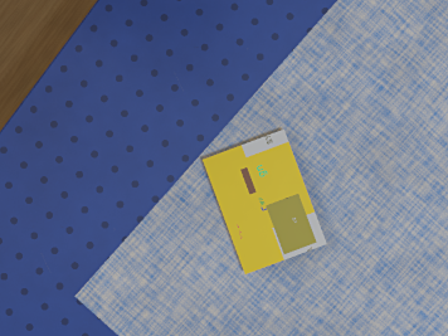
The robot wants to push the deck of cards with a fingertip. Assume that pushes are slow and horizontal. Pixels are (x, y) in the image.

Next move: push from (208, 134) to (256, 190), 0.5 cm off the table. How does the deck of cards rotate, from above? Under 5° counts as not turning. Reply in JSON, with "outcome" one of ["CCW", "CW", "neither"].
{"outcome": "neither"}
